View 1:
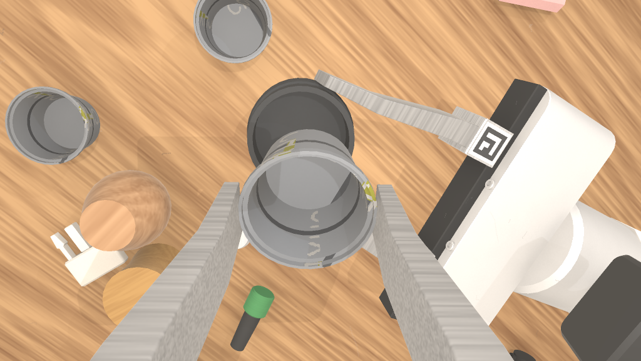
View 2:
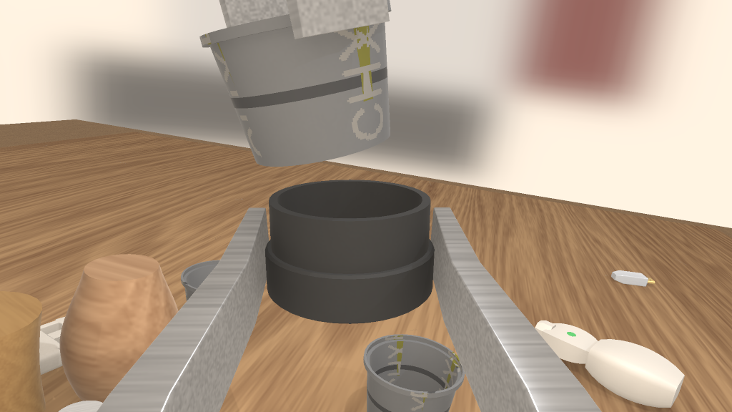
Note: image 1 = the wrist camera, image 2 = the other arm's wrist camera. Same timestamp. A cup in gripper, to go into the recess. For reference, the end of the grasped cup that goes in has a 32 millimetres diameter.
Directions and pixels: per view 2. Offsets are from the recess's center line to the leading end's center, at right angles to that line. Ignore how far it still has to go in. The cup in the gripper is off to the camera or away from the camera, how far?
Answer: To the camera, 5.7 mm.

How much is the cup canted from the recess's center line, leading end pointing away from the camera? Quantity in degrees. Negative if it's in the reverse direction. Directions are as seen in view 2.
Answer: 2.9

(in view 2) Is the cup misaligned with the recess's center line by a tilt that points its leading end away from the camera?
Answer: yes

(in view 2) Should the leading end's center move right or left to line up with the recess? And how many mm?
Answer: right, 6.4 mm

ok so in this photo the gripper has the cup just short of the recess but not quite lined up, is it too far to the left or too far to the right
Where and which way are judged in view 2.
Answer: too far to the left

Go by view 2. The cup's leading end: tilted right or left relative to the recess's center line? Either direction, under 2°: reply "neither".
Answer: right
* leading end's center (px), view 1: (308, 171)
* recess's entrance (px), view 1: (301, 140)
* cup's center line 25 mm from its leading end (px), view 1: (308, 209)
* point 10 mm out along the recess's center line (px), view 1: (301, 146)
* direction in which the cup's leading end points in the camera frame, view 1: [-0.02, -0.47, 0.88]
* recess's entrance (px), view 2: (350, 197)
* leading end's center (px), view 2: (323, 145)
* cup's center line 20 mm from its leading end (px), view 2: (304, 57)
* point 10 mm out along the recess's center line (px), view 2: (350, 158)
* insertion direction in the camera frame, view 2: [-0.01, 0.96, 0.28]
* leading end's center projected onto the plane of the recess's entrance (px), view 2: (324, 203)
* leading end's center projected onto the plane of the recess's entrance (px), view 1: (307, 161)

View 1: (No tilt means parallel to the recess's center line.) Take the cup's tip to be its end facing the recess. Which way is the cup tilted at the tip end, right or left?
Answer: Right
